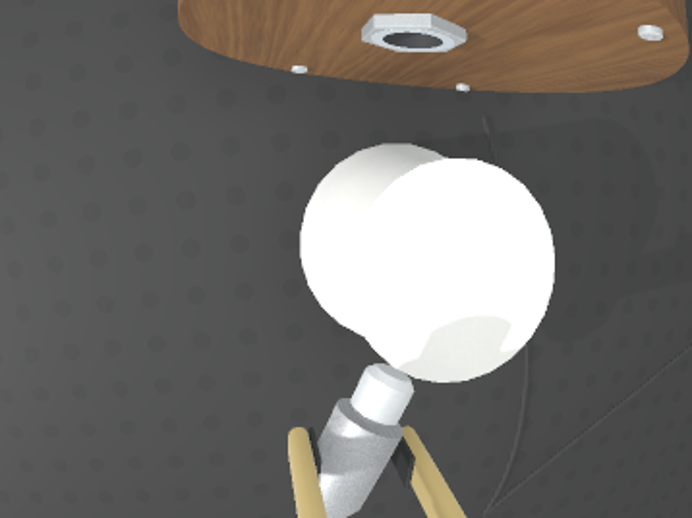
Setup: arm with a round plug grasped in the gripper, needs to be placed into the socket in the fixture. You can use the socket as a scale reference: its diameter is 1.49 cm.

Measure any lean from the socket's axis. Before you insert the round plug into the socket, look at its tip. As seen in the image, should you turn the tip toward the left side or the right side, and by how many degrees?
The left side, 18.6 degrees
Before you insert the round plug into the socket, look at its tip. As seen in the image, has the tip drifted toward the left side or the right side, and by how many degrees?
The right side, 18.6 degrees
